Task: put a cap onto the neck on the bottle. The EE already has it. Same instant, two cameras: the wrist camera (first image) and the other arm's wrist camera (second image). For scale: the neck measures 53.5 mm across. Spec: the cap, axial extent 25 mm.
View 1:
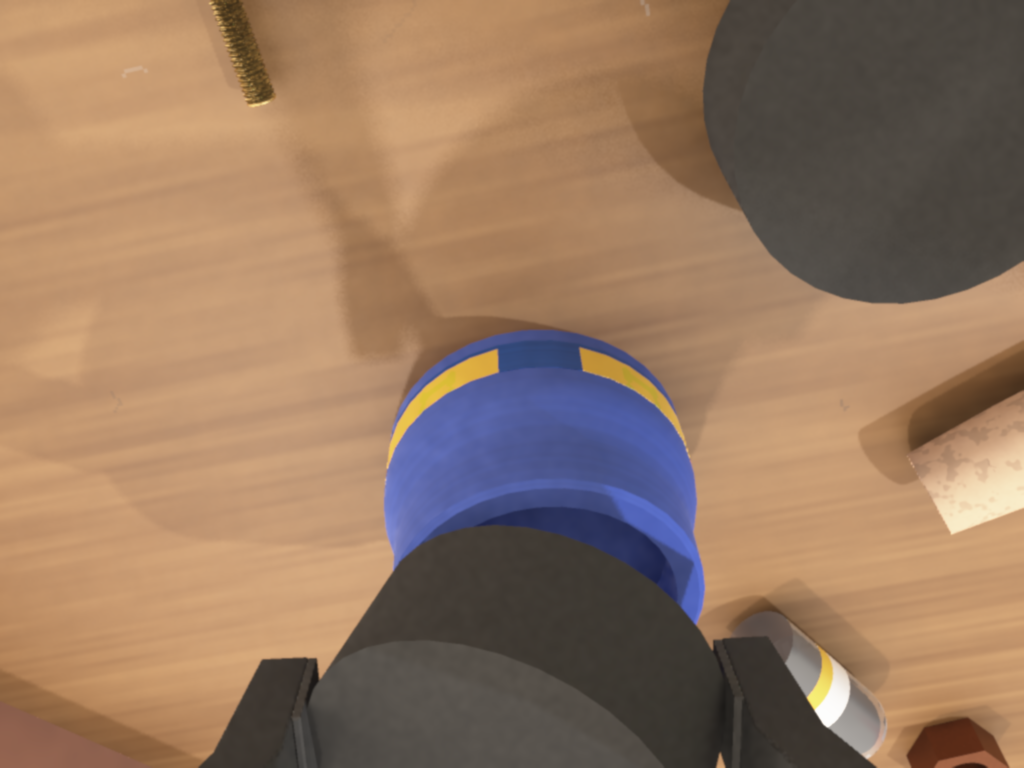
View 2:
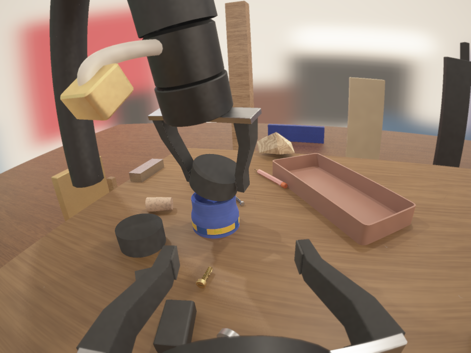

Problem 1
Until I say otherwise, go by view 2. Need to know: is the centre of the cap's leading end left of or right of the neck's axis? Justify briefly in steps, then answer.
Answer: Leading end at [213, 184], neck at [213, 195]
Gap along the axis ≈ 13.4 mm
Pushed straight on, it lands at [214, 195]
Its miss has a component of 1.2 px right
Scale that way ≈ 0.84 px/mm
Offset = 1.2 / 0.84 = 1.4 mm
=> right

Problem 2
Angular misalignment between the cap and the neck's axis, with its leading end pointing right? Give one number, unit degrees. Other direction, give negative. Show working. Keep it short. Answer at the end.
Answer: Leading end at [213, 184]
20 mm back along its center line: [217, 171]
If it were straight, that would be at [211, 168]
The difference has a component of 5.0 px right
At about 0.88 px/mm, that's 5.0 / 0.88 = 5.7 mm
Its tail end leans asin(5.7 / 20) = 17° that way, so its leading end points left
=> -17

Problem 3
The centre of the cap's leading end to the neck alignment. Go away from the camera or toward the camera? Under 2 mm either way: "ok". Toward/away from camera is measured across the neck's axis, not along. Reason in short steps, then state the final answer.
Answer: View 2: leading end at [213, 184], neck at [213, 195]
View 1: leading end at [544, 670], neck at [548, 606]
Let g be the gap along the axis, d the offset away from view 2's camera, and s the offset to the right in view 2
s ≈ 1.4 mm
In view 2 it looks 11.9 mm out along the axis: 0.9 g + 0.44 d = 11.9
In view 1 it looks -1.4 mm across the axis (right is positive): 0.54 d - 0.84 s = -1.4
Solving: g = 13.4 mm, d = -0.4 mm
=> ok

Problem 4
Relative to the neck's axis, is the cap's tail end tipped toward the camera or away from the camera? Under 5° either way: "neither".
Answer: toward
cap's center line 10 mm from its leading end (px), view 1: [524, 718]
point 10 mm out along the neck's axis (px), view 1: [552, 651]
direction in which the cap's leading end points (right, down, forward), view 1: [0.34, -0.50, 0.80]
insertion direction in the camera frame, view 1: [-0.03, -0.55, 0.84]
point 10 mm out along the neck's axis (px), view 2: [212, 187]
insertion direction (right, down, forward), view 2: [0.05, 0.92, 0.38]
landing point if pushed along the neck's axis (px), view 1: [540, 609]
